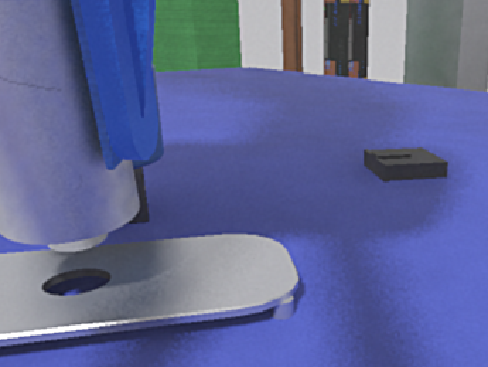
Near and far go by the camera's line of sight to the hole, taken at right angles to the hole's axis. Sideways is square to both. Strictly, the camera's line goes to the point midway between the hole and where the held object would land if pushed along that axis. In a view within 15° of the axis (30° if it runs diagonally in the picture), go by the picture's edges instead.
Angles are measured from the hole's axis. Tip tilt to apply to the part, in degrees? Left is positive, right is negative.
+3°

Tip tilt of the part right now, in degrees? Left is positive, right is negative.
-3°

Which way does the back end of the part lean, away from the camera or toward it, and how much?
Toward the camera, 7 degrees.

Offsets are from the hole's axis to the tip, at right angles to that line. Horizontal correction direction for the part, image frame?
left

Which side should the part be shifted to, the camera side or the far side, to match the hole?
The far side, 3 mm.

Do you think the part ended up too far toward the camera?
Yes

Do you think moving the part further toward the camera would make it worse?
Yes
